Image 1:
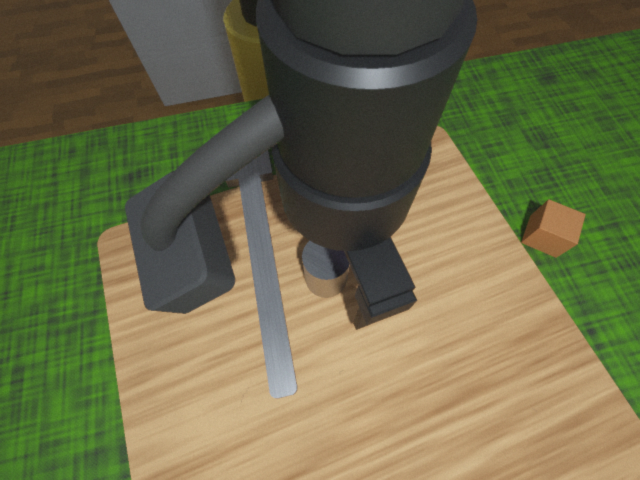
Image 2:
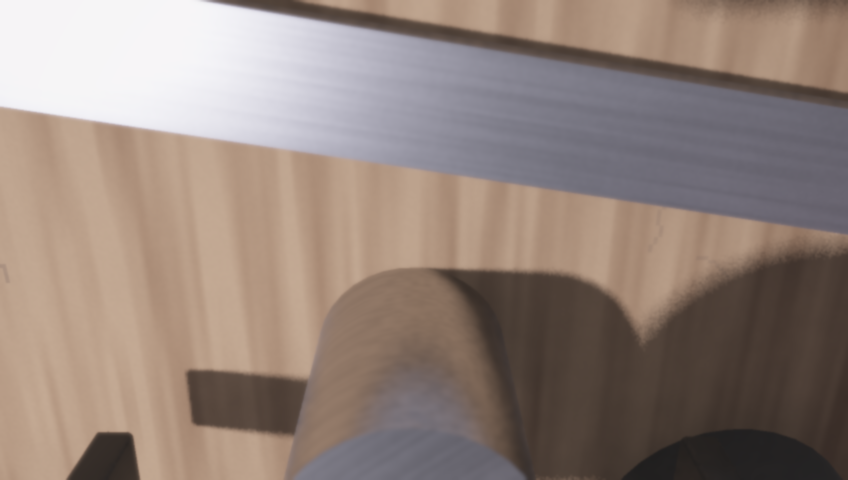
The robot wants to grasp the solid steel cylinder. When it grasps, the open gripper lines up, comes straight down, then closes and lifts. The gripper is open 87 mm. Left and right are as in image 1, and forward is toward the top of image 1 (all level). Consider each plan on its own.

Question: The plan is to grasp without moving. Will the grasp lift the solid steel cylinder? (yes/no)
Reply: yes

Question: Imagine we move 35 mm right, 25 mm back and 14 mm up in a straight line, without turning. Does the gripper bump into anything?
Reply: No
